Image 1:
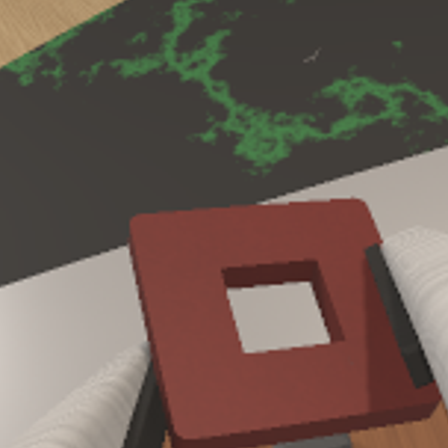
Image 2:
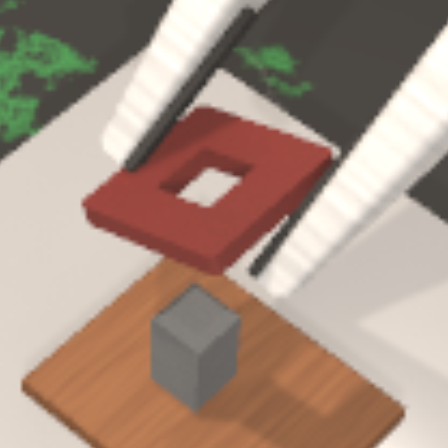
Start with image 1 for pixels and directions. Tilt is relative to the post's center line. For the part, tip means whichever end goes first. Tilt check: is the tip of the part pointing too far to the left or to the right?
left

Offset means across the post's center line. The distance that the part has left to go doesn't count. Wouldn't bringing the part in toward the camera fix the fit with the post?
No

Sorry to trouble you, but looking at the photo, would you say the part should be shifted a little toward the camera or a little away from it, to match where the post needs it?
away
